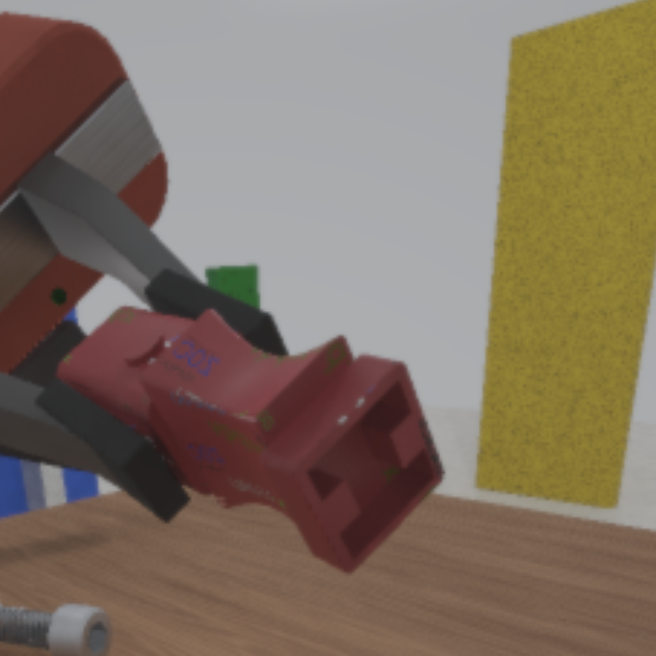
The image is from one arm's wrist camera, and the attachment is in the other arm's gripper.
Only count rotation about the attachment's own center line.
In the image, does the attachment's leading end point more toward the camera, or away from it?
toward

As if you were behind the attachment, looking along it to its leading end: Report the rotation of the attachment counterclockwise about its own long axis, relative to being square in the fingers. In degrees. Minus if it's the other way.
3

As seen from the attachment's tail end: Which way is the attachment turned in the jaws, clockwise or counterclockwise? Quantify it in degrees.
counterclockwise, 3°
